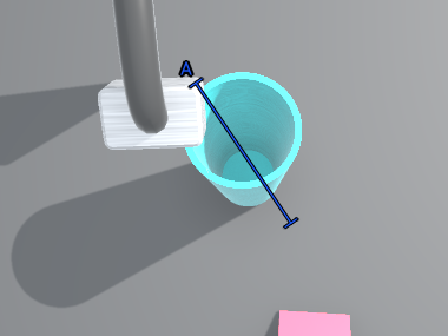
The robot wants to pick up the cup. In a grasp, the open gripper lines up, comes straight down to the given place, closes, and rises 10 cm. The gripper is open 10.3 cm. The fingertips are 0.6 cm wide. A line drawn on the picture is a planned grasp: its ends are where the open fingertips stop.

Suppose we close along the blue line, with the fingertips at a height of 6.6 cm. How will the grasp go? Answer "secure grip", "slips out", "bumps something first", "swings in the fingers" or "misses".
secure grip
